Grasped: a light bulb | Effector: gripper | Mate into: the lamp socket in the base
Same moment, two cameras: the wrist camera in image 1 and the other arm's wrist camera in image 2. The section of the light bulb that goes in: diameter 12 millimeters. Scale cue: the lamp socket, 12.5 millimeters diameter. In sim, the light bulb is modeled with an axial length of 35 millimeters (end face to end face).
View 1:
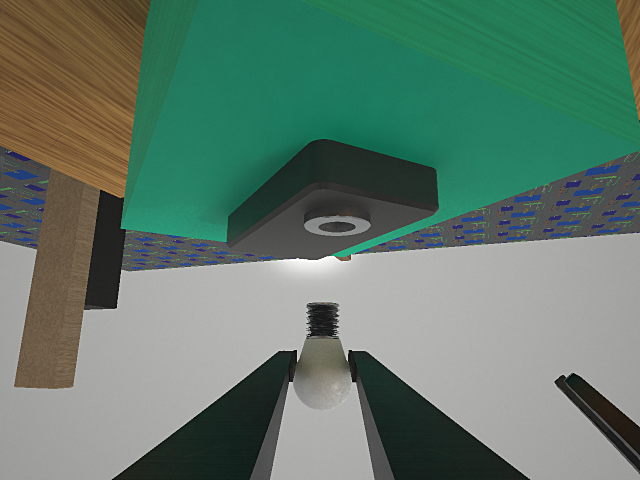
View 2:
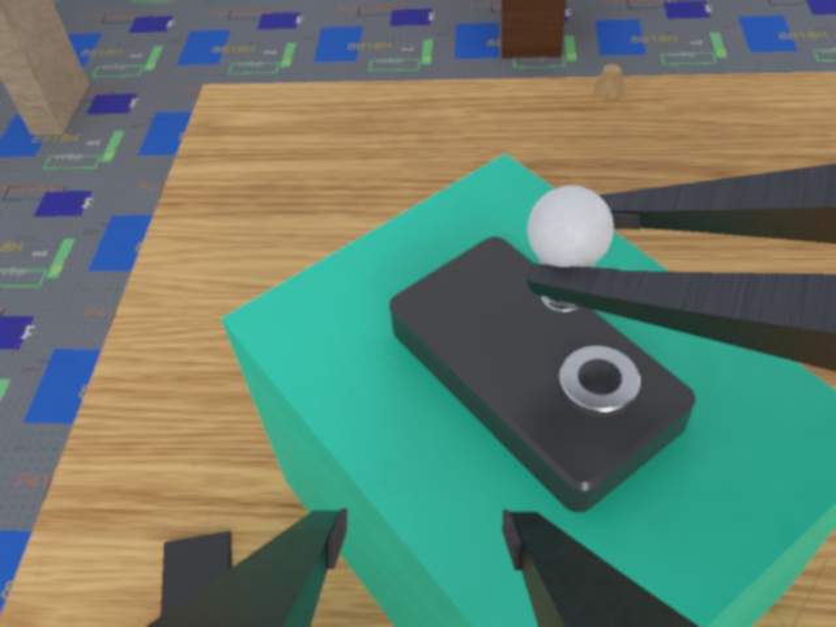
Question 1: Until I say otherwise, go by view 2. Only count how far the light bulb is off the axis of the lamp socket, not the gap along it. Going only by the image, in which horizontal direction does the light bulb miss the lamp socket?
Leftward

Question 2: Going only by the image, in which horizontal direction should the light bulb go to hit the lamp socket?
Rightward

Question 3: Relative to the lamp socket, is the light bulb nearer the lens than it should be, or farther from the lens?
Farther

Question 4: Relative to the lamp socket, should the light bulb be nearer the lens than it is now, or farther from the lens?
Nearer

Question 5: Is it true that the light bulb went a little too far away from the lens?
Yes
